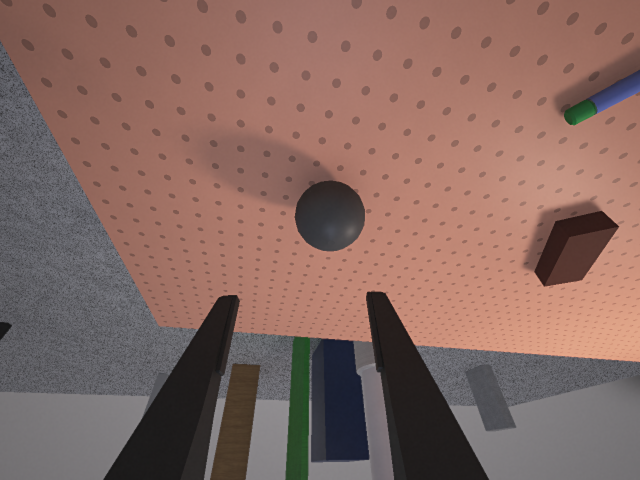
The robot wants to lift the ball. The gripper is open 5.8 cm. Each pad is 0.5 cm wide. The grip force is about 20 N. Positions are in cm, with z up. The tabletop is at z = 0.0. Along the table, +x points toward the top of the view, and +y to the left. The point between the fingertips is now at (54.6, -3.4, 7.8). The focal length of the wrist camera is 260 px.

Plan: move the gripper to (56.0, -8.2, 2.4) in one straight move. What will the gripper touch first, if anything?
The ball

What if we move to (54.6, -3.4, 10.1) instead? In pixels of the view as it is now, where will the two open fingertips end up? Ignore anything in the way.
(227, 348) and (373, 344)

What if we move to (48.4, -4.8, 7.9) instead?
(283, 347) and (375, 345)

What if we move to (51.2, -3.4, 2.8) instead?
(264, 257) and (349, 255)
